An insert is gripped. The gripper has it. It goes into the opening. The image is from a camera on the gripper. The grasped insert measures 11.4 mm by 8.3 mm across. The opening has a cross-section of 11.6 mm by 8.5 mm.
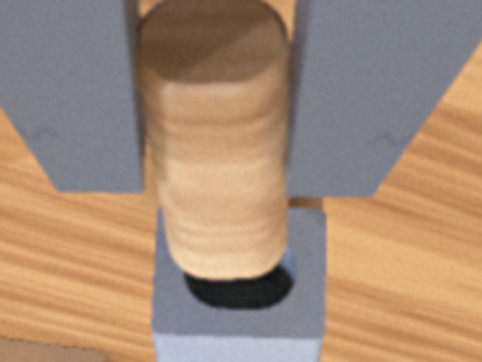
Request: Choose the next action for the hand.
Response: Shift the insert 1 mm right. Then push it straight in.
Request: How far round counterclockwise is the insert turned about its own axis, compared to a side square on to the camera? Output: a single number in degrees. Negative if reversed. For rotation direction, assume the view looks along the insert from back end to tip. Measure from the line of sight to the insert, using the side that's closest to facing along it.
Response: -5
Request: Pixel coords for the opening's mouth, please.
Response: [239, 271]
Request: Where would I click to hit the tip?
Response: [227, 240]
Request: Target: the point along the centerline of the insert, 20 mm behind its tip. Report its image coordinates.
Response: [217, 120]
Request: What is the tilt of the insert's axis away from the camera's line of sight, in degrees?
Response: 28
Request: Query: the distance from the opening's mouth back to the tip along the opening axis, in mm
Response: 7
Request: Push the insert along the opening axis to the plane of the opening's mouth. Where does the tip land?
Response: [228, 274]
